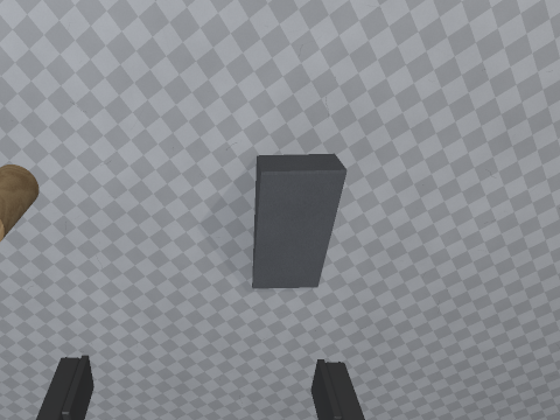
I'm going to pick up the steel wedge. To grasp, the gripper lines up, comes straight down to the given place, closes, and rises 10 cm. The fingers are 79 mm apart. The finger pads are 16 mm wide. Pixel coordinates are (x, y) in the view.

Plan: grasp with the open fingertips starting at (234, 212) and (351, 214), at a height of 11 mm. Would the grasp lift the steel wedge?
Yes.
